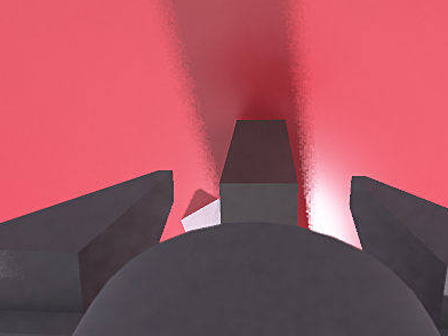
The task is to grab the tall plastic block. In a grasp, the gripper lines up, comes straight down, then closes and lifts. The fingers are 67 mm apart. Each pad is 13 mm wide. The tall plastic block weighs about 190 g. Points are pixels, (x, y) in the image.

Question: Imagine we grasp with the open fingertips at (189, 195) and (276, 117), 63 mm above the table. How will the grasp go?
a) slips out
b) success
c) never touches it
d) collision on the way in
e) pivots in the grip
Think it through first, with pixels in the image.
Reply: Way in: clear.
The fingers overlap it by 40 mm from their tips.
They meet a corner or a slope.
That's too steep for friction to hold.
Answer: a
